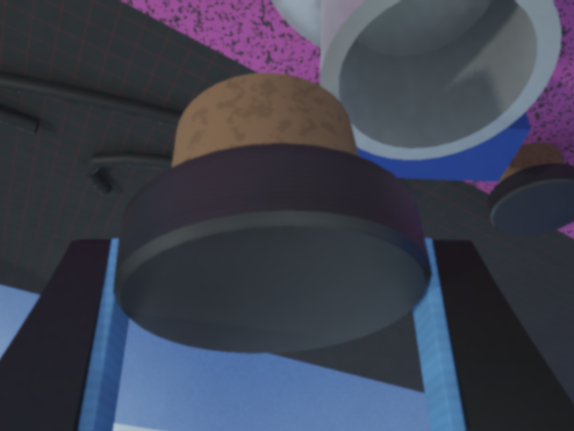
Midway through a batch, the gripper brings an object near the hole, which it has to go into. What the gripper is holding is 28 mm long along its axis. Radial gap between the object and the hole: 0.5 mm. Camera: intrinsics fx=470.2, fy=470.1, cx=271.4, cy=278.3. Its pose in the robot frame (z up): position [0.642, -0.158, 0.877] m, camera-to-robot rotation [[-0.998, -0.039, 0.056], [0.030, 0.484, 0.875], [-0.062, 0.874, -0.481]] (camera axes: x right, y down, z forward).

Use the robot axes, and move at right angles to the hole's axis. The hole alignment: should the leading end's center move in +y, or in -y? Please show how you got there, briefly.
Move right ≈ 27.0 mm, along [-0.99, -0.13, 0.00]
Move away from the camera ≈ 0.0 mm, along [-0.13, 0.99, 0.00]
y: 27.0 × -0.13 + 0.0 × 0.99 = -3.5 mm
Answer: -y

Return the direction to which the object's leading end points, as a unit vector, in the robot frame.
[0.11, -0.03, -0.99]

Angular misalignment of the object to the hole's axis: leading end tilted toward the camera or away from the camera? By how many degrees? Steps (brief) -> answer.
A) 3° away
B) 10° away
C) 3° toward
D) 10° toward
Leading end at (264, 146)
20 mm back along its center line: (270, 253)
If it were straight, that would be at (254, 251)
The difference has a component of 3.9 px away from the camera
At about 3.98 px/mm, that's 3.9 / 3.98 = 1.0 mm
Its rear end leans asin(1.0 / 20) = 3° that way, so its leading end points toward the camera
Answer: C

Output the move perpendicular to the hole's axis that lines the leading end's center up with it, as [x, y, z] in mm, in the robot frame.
[-26.8, -3.5, 0.0]

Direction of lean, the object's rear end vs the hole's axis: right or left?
right

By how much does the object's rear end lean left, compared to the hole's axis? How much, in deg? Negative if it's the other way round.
-6

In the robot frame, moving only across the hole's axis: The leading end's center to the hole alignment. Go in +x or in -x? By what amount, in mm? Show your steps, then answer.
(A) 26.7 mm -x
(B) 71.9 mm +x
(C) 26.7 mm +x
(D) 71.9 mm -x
Move right ≈ 27.0 mm, along [-0.99, -0.13, 0.00]
Move away from the camera ≈ 0.0 mm, along [-0.13, 0.99, 0.00]
x: 27.0 × -0.99 + 0.0 × -0.13 = -26.7 mm
Answer: A

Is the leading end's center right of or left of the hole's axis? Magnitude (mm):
left, 27.0 mm

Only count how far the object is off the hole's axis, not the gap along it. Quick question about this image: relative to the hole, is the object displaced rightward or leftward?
It's displaced leftward.

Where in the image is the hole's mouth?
(432, 80)

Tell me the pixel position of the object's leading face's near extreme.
(246, 74)

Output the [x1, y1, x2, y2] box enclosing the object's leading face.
[176, 72, 351, 198]

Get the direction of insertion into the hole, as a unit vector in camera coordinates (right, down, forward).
[0.06, -0.87, 0.48]

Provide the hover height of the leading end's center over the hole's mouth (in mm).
11.8 mm

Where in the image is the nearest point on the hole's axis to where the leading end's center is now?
(440, 133)

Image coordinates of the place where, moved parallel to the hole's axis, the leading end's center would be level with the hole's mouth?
(269, 95)
